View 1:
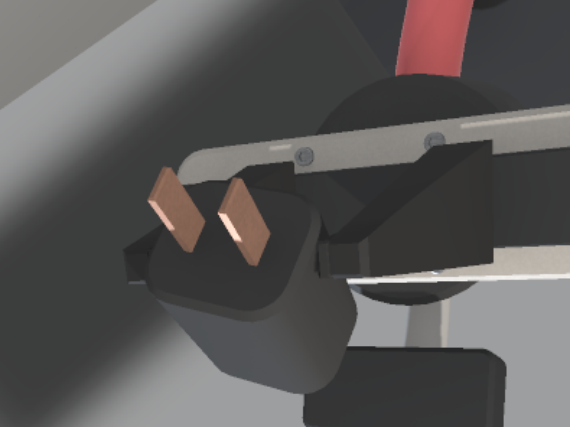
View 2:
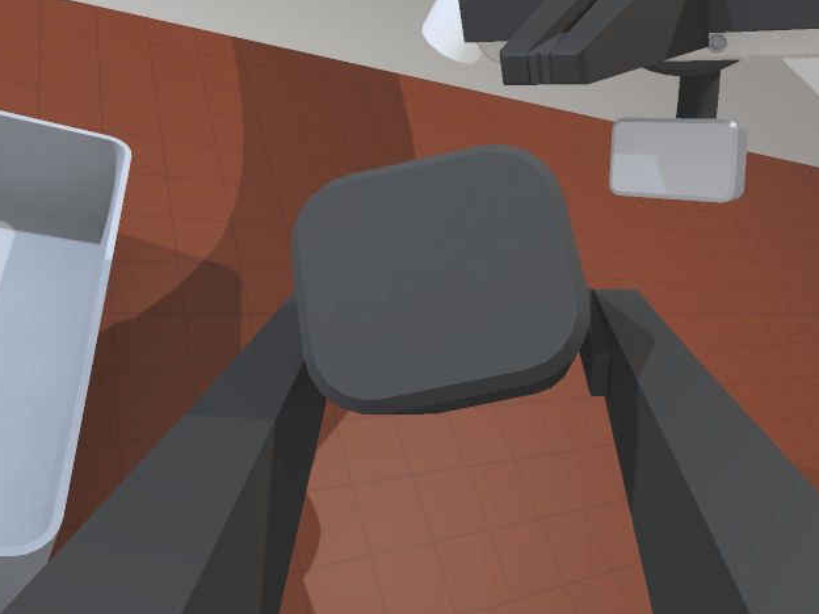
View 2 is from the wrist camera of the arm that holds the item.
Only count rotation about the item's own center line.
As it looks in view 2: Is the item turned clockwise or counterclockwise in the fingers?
counterclockwise
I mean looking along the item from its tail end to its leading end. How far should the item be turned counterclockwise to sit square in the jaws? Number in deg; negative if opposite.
-10.9
